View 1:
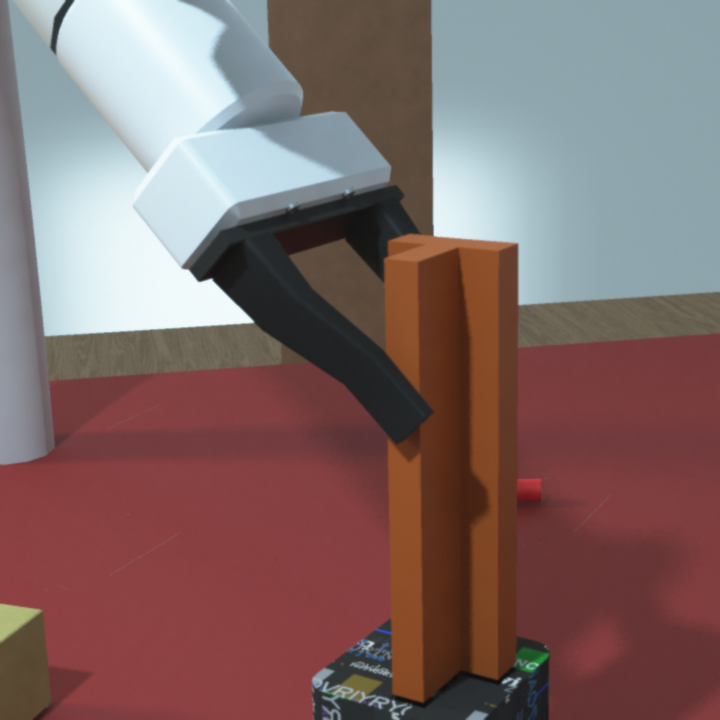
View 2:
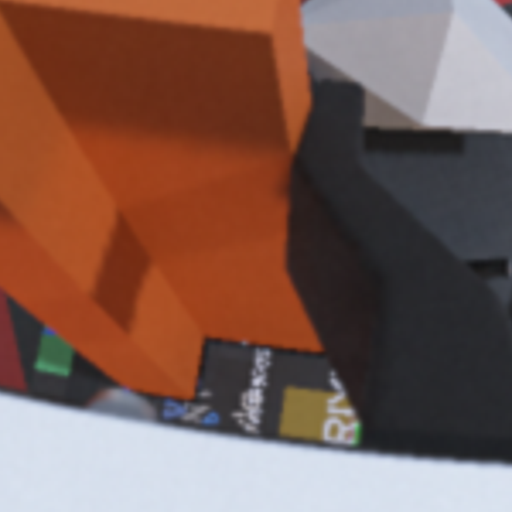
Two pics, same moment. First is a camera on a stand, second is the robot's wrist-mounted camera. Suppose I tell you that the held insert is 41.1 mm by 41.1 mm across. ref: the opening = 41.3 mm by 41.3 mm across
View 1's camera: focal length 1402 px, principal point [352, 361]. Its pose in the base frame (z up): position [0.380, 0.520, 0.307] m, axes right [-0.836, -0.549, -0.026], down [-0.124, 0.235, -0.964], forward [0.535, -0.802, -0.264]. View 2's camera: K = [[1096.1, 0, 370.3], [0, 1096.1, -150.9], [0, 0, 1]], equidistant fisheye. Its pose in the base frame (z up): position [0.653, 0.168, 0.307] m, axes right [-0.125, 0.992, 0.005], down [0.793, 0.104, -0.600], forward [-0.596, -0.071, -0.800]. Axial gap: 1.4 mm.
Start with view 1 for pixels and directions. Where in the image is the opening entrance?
[437, 676]

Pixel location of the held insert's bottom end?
[437, 673]

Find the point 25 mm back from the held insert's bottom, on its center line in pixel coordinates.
[436, 607]

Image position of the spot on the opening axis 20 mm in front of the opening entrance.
[436, 624]

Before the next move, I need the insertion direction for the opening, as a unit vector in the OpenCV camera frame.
[0.03, 0.96, 0.26]

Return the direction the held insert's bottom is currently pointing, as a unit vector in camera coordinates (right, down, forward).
[0.03, 0.96, 0.26]

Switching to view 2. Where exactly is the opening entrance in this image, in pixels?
[235, 315]

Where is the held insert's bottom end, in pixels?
[235, 313]

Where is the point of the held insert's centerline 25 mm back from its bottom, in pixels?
[221, 286]

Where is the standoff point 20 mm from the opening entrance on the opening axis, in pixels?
[225, 293]

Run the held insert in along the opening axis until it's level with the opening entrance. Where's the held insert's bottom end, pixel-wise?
[236, 315]

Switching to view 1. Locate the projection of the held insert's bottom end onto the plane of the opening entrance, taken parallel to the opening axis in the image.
[437, 676]

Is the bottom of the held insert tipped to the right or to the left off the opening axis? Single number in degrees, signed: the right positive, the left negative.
0

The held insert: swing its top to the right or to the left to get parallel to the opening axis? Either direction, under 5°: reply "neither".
neither
